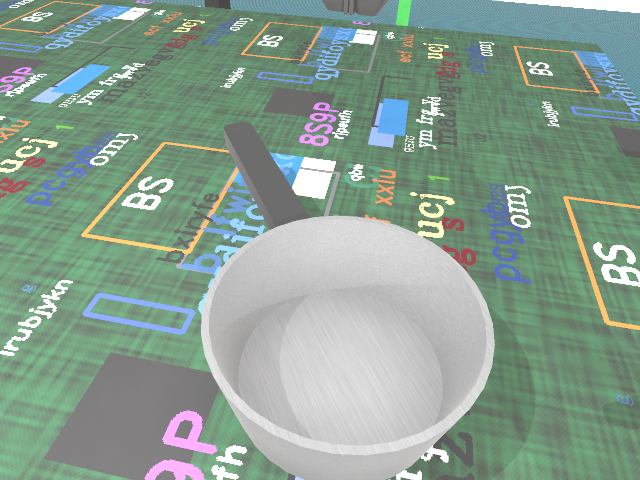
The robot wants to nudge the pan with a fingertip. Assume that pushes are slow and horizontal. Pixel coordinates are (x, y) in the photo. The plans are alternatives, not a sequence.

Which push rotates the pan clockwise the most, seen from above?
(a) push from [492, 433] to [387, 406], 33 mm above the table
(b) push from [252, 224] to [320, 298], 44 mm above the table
(a)

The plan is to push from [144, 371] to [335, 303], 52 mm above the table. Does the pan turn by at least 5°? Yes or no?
No

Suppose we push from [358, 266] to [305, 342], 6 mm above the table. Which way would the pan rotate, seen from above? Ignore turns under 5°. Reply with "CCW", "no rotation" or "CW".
CCW

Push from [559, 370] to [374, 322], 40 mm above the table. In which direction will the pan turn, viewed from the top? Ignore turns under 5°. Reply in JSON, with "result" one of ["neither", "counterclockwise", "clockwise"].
{"result": "neither"}

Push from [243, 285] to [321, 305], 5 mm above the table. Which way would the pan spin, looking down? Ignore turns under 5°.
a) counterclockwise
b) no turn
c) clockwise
c

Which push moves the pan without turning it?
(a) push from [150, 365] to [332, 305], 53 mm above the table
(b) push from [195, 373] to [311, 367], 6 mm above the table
(a)
